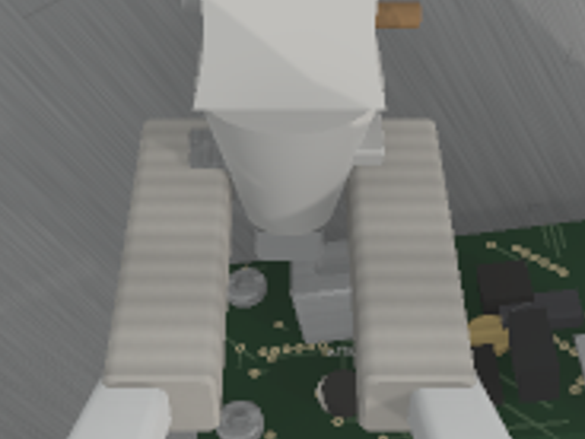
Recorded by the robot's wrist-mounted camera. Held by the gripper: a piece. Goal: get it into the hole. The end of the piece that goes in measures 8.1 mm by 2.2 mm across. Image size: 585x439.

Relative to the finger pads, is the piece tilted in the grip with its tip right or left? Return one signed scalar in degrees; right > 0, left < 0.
0
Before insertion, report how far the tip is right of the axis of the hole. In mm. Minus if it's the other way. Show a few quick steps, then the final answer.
Tip at [289, 254], hole at [349, 263]
Gap along the axis ≈ 0.9 mm
Pushed straight in, it lands at [290, 259]
Its miss has a component of 56.4 px left
Scale that way ≈ 8.18 px/mm
Offset = 56.4 / 8.18 = 6.9 mm
Final answer: -6.9
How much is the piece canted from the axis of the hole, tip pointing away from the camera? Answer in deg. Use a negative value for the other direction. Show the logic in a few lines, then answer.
If it were straight, the piece would be seen about 43° from end-on
It's seen about 41° from end-on
Its rear end leans 43 - 41 = 2° toward the camera, so its tip points away from the camera
Final answer: +2
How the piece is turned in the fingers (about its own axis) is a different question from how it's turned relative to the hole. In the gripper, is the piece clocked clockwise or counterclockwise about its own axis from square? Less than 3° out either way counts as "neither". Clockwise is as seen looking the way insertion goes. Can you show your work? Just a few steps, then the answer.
Across its tip, its midline runs from [258, 254] to [320, 254]
Square in the fingers, that would run from [258, 254] to [320, 254]
So it's rolled about 0°
Final answer: neither
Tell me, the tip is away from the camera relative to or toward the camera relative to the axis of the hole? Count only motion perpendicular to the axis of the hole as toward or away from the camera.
Away
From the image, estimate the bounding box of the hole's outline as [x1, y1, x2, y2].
[314, 251, 385, 275]
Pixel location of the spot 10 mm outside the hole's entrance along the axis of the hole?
[337, 206]
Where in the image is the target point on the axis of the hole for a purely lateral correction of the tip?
[348, 258]
